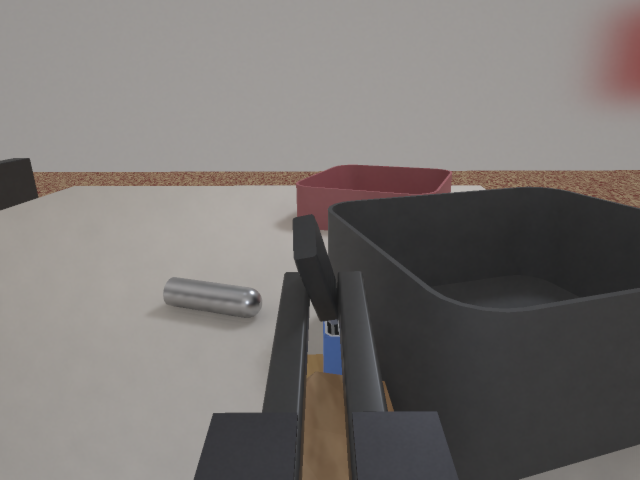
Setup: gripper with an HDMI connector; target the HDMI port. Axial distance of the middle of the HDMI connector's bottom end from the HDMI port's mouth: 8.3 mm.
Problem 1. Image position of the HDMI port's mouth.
(332, 326)

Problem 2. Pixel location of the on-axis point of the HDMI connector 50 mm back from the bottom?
(304, 236)

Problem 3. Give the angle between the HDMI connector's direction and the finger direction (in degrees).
64.7°

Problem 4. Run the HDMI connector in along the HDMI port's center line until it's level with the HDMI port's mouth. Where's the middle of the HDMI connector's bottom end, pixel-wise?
(332, 327)

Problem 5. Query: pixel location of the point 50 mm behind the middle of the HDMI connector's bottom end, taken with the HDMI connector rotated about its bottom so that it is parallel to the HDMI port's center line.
(331, 195)

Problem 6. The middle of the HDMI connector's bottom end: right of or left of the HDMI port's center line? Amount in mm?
0 mm

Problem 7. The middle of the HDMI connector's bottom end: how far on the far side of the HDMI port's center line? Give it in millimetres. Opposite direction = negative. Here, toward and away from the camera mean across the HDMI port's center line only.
-1

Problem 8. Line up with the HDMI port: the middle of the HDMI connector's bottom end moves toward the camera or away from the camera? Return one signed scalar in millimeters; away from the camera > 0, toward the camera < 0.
1

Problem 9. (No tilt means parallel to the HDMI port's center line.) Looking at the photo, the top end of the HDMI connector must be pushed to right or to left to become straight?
right

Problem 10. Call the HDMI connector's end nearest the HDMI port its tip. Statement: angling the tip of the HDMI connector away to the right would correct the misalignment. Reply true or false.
false

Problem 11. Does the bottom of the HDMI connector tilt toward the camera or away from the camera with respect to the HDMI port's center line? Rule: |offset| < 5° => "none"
Away

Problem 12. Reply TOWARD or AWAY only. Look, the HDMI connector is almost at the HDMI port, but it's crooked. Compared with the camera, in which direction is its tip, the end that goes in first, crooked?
AWAY
